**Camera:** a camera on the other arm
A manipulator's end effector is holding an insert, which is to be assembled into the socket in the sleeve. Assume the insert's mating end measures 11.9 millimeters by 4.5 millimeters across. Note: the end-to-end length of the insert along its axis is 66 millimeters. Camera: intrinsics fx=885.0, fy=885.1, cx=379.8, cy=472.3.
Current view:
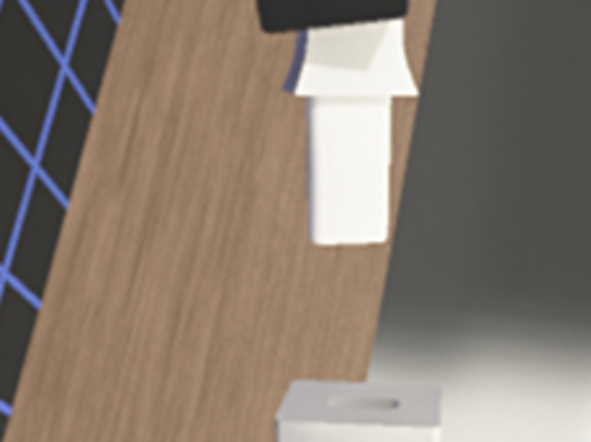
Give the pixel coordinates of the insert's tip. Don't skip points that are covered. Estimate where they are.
x=347, y=239

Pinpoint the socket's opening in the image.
x=362, y=402

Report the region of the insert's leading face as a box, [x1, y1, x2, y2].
[310, 236, 384, 243]

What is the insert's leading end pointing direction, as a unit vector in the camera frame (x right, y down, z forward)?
[-0.02, 0.90, 0.44]

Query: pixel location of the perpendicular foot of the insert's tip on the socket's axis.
x=363, y=241

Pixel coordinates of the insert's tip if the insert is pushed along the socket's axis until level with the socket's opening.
x=347, y=400

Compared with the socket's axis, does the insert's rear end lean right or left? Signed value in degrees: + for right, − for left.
0

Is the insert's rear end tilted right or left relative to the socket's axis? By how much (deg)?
0°

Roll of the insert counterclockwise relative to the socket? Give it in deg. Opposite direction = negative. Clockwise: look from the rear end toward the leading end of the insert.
21
